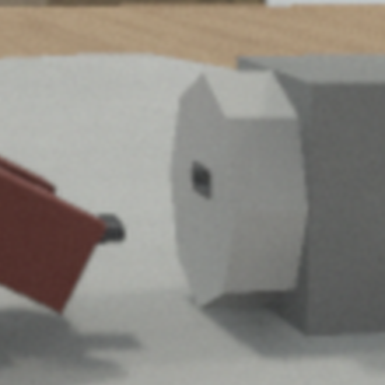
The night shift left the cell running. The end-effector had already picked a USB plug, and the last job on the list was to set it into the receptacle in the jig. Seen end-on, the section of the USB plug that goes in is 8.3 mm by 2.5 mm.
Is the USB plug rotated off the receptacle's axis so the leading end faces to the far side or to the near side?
Near side

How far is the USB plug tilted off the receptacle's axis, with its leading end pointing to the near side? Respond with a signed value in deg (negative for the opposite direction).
5

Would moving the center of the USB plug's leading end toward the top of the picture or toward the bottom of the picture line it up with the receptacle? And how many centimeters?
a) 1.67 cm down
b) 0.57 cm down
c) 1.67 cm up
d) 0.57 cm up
d

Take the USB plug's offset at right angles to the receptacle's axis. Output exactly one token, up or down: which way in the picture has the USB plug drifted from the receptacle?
down

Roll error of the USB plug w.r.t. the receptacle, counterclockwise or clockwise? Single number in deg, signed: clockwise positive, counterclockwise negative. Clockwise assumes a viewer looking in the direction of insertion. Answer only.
1
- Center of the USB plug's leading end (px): [120, 226]
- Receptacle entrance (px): [201, 180]
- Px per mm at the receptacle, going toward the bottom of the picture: 7.6
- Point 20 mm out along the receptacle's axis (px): [53, 184]
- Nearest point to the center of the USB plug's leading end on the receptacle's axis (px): [110, 182]
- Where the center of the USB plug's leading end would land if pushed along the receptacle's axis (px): [214, 223]
